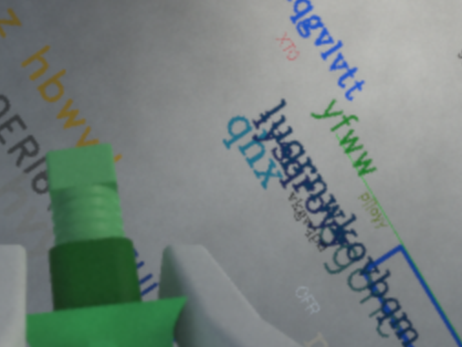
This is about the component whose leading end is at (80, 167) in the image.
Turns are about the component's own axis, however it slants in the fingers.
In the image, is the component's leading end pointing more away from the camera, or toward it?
Away

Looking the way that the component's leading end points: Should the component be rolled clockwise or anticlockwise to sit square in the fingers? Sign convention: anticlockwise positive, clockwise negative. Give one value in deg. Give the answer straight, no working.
-9

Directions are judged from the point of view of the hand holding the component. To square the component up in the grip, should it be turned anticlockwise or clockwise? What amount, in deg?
Clockwise, 9 degrees

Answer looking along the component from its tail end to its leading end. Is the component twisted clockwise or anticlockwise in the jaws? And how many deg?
Anticlockwise, 9 degrees
